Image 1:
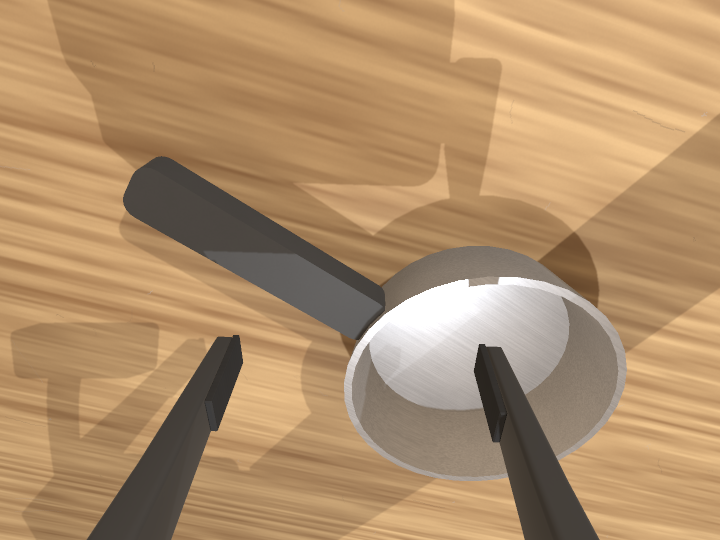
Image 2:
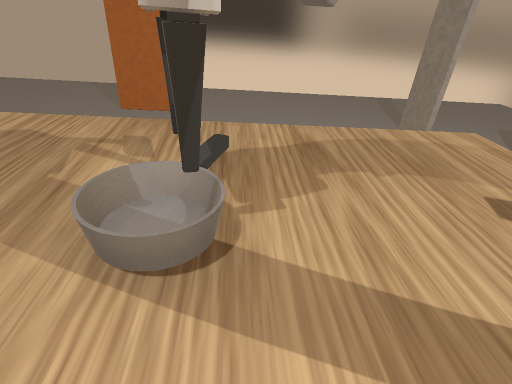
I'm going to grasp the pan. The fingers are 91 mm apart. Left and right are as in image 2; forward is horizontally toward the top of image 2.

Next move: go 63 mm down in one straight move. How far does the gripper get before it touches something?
About 51 mm
